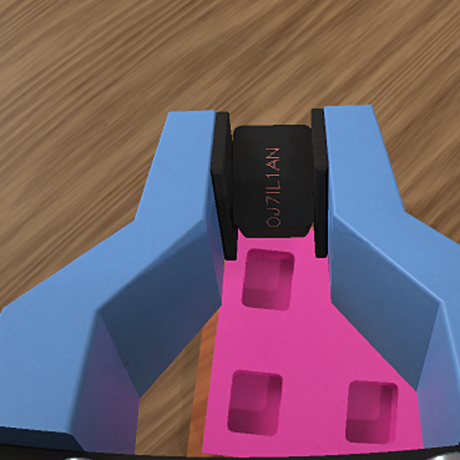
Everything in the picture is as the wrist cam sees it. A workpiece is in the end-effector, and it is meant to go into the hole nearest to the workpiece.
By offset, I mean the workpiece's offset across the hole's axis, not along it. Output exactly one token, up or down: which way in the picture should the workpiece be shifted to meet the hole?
up
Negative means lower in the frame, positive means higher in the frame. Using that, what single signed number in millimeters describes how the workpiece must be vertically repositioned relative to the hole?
+0.8 mm
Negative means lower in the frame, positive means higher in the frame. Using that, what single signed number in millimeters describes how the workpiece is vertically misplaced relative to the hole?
-0.8 mm
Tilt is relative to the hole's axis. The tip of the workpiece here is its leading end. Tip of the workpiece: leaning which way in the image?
Right
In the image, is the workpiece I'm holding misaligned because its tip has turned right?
Yes
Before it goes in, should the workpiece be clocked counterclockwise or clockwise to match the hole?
clockwise
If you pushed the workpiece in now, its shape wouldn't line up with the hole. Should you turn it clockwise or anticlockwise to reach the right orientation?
Turn it clockwise.
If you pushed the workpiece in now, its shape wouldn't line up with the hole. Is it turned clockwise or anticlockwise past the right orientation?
It's turned anticlockwise past it.
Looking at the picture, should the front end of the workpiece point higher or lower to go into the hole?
lower
